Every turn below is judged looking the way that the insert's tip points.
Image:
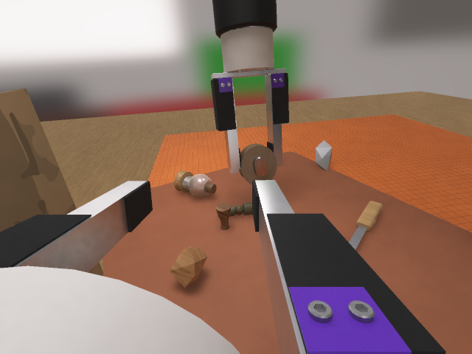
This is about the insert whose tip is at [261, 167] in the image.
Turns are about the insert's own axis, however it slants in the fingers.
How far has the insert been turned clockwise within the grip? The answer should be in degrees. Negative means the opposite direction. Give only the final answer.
7.0
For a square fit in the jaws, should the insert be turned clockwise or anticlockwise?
anticlockwise
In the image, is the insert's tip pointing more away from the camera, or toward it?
toward
